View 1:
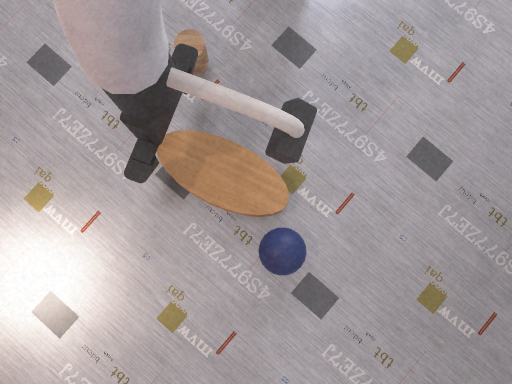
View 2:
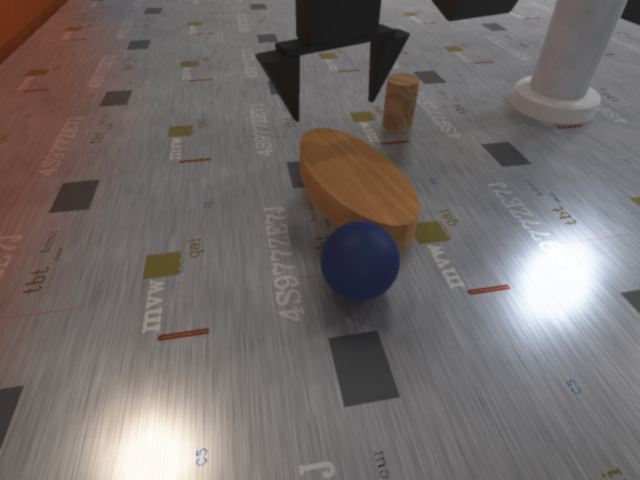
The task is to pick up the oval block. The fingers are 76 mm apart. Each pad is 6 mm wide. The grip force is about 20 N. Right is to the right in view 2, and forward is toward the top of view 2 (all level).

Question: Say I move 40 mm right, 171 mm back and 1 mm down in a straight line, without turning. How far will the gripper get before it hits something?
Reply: About 140 mm
